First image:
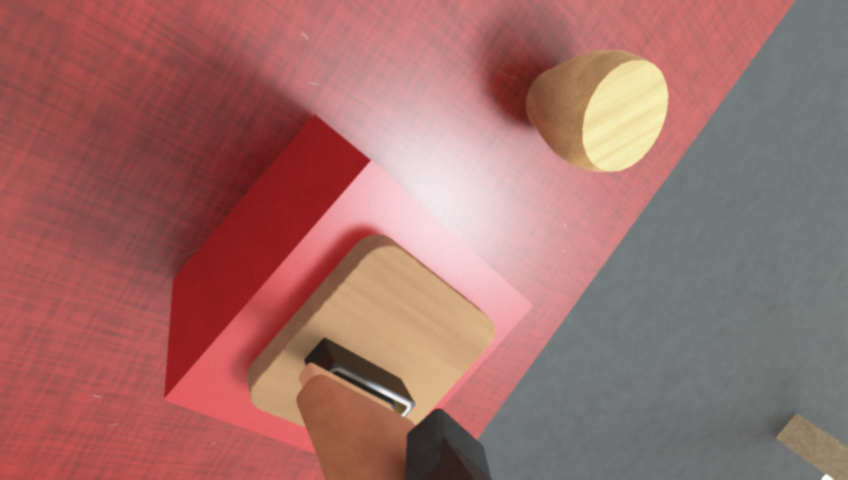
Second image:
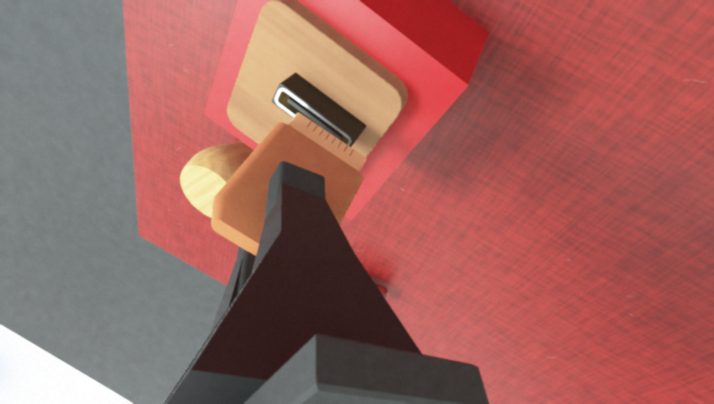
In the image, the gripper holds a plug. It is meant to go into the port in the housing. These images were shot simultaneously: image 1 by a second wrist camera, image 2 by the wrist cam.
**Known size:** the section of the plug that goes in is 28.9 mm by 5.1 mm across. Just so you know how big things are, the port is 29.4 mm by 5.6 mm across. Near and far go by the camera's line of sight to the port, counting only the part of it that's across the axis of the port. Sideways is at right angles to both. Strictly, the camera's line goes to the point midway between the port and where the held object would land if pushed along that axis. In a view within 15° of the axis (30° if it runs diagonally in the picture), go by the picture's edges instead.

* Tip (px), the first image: [346, 392]
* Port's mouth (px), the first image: [367, 396]
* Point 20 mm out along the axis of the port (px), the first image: [393, 452]
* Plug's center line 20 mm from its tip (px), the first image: [374, 440]
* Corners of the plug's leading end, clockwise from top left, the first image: [309, 361], [391, 405], [380, 420], [296, 378]
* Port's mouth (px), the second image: [313, 120]
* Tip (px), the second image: [330, 139]
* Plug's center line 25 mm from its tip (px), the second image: [298, 186]
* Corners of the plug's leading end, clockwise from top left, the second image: [297, 111], [367, 157], [361, 165], [293, 120]
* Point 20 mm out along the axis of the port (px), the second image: [285, 146]
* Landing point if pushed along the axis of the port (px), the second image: [333, 135]
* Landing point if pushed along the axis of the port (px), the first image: [344, 385]

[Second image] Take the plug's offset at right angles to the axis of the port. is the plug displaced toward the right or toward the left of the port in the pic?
toward the right

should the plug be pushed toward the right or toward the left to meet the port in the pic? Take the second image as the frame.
toward the left

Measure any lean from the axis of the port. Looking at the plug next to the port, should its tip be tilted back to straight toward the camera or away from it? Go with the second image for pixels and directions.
Its tip should be tilted back away from the camera.

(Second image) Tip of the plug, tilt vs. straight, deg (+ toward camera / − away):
6.8°

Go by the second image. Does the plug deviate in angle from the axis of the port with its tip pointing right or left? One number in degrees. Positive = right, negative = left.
-5.4

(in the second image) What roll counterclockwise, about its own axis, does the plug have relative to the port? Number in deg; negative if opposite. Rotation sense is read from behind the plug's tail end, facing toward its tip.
0.0
